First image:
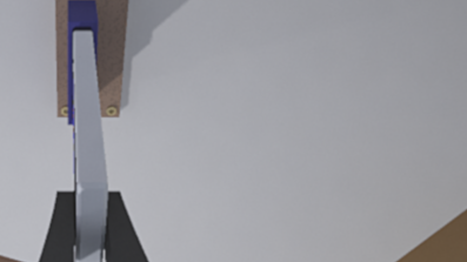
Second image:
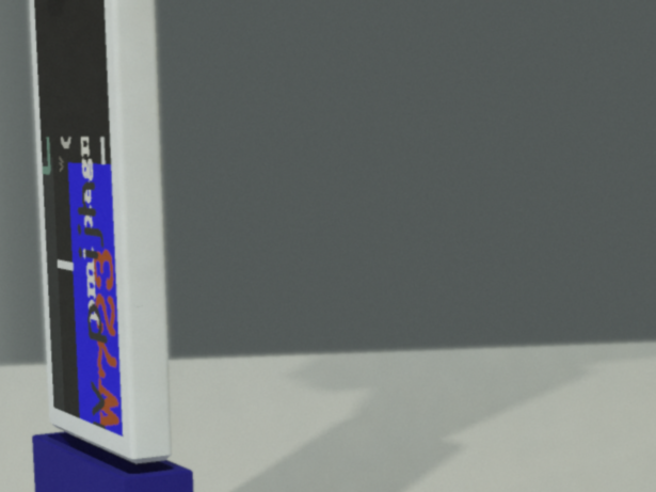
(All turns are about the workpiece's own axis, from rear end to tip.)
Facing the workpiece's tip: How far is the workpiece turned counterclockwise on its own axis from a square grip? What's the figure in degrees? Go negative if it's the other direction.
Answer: 0.0
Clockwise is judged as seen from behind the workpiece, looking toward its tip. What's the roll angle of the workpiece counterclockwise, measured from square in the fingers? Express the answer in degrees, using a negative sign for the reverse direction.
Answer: 0.0
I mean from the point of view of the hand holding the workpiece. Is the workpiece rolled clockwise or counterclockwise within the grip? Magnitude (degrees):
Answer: 0.0 degrees
